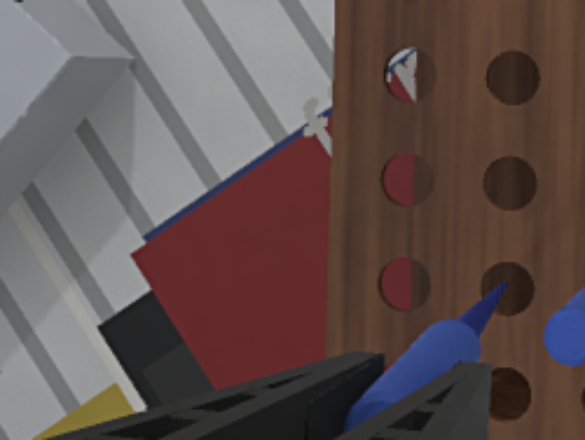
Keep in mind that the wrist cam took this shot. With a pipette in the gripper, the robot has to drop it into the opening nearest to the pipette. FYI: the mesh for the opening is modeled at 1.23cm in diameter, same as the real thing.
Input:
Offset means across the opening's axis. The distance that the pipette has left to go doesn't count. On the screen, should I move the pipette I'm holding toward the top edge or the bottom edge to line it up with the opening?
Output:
bottom
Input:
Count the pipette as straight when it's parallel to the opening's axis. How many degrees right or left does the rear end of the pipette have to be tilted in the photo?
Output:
6° left.
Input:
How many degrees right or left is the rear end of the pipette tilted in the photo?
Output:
6° right.
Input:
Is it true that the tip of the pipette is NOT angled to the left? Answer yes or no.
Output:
no
